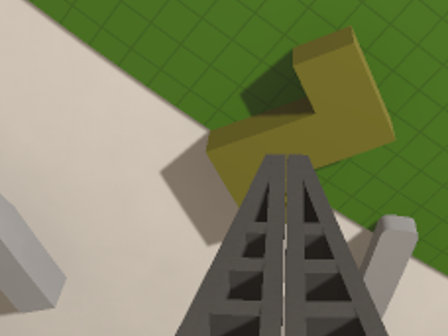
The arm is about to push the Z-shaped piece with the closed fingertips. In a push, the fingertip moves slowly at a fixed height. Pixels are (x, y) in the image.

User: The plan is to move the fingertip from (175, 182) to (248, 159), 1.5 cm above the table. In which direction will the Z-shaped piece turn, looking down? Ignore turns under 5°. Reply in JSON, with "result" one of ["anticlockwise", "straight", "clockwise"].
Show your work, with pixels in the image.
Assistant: In the image, it goes mostly right.
The center of mass is at (300, 136). Projected to the push's height, it's at (300, 142).
The push's line passes through the center of mass.
Pushing right, through the center of mass, slides it with almost no turn.
Answer: {"result": "straight"}
